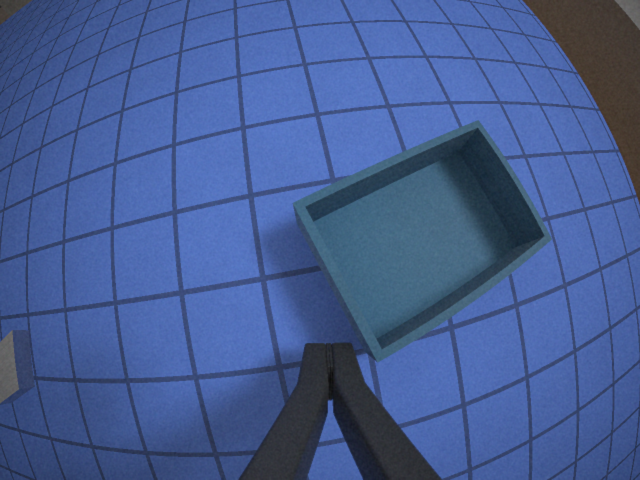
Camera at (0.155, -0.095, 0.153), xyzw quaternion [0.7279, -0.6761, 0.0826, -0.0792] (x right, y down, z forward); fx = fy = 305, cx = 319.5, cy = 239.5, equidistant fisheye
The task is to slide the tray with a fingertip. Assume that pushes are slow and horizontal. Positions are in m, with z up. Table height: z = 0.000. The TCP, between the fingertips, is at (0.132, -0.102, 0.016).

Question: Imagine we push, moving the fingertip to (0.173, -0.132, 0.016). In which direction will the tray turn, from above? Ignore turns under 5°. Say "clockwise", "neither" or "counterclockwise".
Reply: neither

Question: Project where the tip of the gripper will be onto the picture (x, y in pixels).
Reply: (397, 274)

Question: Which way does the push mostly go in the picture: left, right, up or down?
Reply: up
